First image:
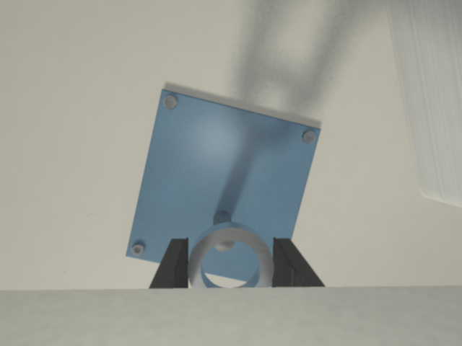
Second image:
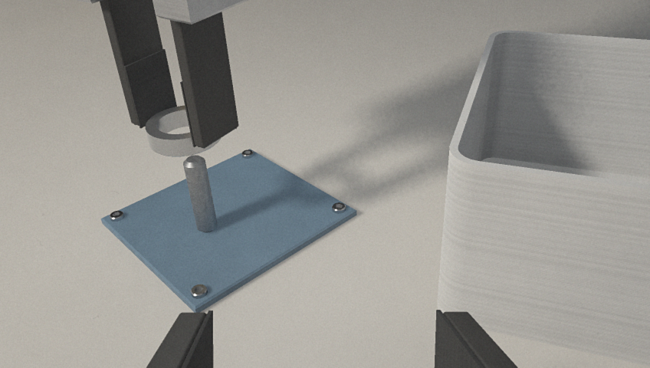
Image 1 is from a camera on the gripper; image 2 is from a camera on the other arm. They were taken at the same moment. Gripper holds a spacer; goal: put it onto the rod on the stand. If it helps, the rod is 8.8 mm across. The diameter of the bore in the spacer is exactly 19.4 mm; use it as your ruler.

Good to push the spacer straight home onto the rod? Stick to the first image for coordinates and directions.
Yes. It's lined up and straight, so slide it straight on.
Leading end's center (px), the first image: [230, 261]
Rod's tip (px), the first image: [223, 241]
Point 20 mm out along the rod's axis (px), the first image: [225, 262]
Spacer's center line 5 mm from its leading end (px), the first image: [230, 267]
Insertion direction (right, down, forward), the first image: [-0.05, -0.11, 0.99]
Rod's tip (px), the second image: [193, 158]
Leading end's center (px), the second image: [186, 138]
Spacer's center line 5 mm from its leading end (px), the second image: [183, 126]
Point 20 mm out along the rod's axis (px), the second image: [184, 113]
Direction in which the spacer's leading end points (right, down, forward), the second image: [0.05, 0.83, 0.56]
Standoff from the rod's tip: 11 mm
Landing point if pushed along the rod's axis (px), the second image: [191, 163]
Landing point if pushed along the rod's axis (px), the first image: [228, 249]
